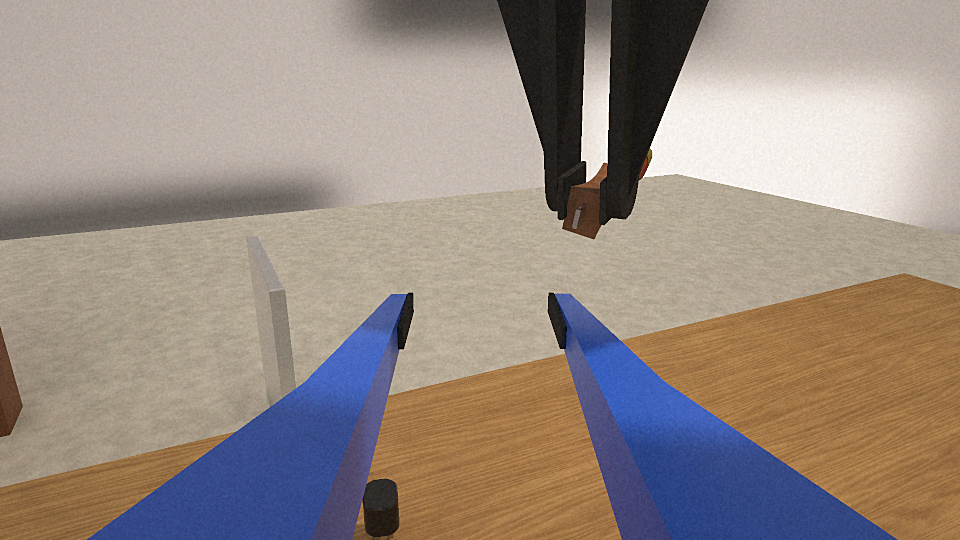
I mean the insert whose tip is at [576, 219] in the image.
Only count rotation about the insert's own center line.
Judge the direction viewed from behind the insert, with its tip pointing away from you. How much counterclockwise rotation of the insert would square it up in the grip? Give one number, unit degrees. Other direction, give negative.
-12
